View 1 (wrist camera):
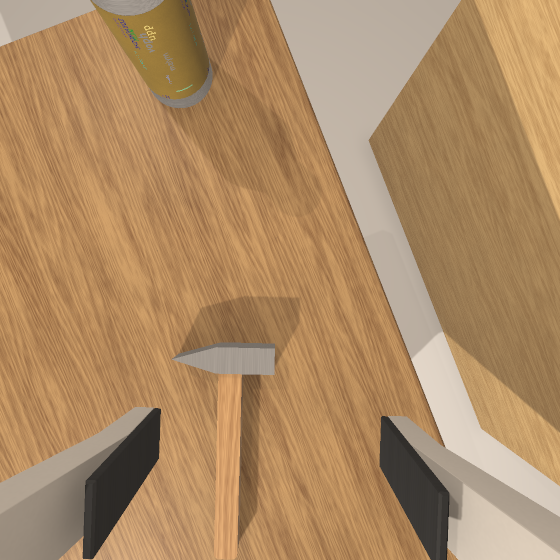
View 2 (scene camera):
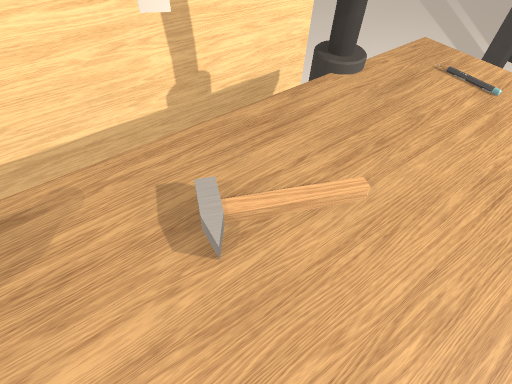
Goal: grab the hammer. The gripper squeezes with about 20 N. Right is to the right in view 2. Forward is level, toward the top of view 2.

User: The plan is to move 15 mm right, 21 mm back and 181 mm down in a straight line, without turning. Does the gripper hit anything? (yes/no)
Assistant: yes
